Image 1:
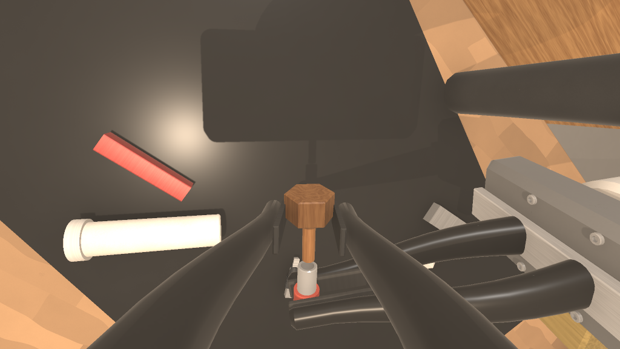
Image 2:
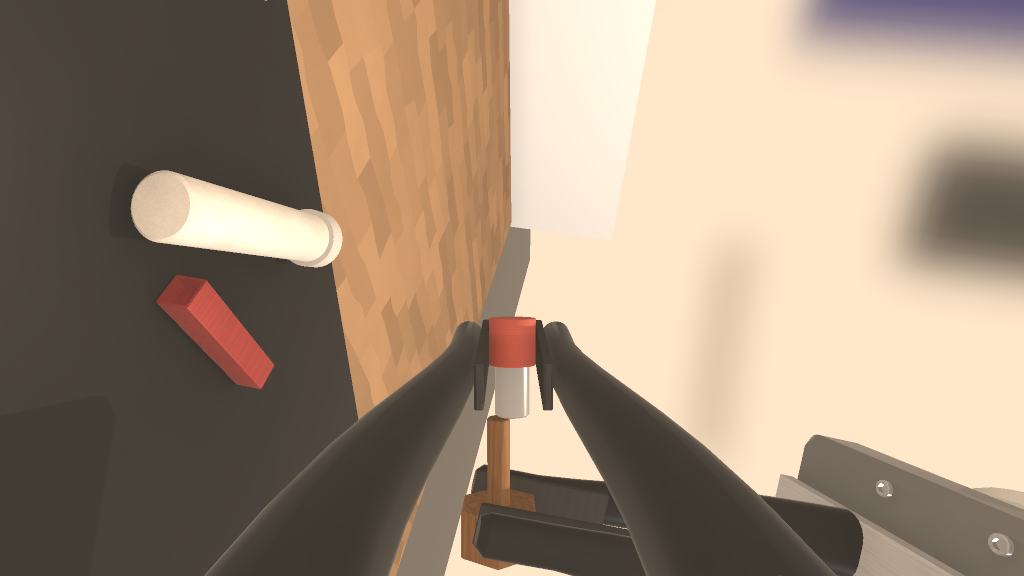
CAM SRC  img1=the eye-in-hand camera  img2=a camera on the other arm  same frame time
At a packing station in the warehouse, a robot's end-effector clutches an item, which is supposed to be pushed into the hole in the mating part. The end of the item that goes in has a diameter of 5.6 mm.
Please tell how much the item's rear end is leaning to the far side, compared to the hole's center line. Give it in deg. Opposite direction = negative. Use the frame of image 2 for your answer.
1
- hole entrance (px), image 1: (307, 265)
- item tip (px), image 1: (308, 259)
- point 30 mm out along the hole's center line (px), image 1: (310, 203)
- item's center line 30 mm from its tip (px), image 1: (309, 198)
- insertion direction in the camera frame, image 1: [-0.04, 0.93, 0.37]
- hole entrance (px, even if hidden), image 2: (512, 414)
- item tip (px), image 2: (498, 417)
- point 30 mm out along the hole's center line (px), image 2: (511, 535)
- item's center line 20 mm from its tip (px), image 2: (498, 497)
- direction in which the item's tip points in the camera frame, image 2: [0.00, -1.00, -0.03]
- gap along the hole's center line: 1 mm
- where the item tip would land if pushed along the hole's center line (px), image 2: (498, 415)
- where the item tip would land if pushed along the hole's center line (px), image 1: (308, 260)
